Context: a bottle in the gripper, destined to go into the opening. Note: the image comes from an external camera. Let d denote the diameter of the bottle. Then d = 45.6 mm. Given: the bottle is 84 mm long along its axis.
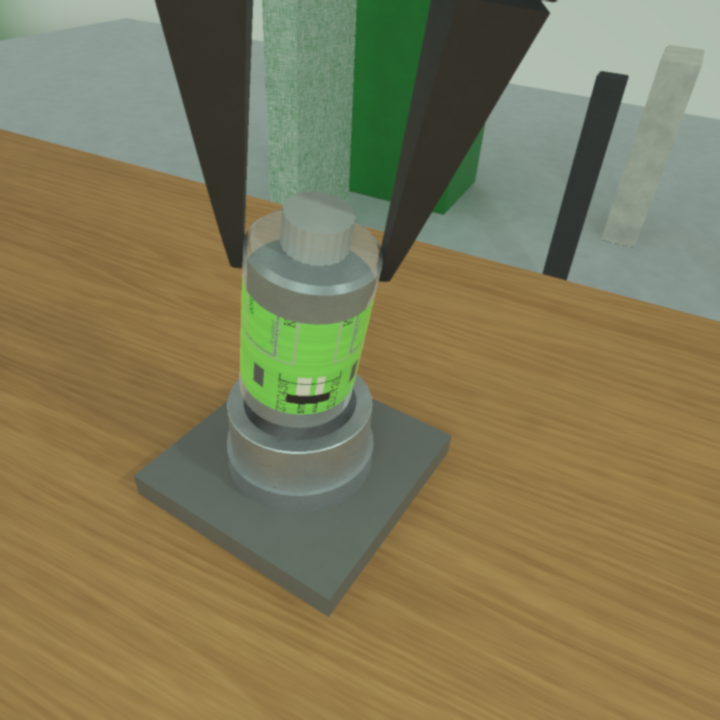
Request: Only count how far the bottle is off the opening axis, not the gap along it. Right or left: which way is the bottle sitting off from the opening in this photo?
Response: left

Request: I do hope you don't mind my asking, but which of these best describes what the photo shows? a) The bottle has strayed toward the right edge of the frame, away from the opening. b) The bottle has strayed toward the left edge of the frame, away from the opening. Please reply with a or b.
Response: b

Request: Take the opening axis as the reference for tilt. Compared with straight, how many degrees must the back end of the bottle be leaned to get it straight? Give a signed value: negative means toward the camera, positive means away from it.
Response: +9°

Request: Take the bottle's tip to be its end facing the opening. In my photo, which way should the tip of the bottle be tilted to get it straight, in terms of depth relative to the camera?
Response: Toward the camera

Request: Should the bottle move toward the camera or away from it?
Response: away

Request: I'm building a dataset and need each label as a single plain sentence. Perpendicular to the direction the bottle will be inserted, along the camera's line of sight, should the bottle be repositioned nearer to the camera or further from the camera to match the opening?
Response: It should be repositioned further from the camera.

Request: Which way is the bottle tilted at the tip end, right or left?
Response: Left

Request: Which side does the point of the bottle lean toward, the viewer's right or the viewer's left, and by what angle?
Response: The viewer's left, 6°

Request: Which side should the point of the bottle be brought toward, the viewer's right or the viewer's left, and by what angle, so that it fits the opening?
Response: The viewer's right, 6°
